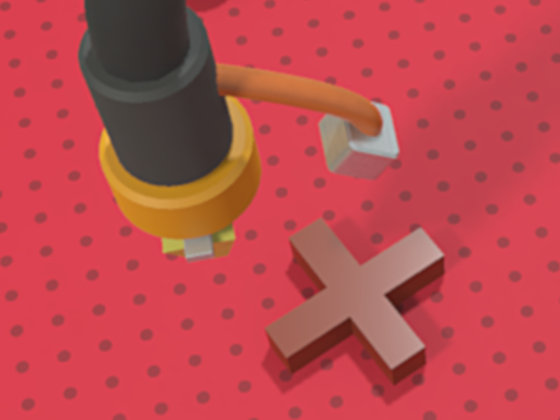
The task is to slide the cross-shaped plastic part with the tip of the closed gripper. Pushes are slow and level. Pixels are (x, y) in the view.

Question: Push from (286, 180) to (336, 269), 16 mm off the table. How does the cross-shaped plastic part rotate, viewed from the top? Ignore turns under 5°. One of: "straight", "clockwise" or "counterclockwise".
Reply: straight
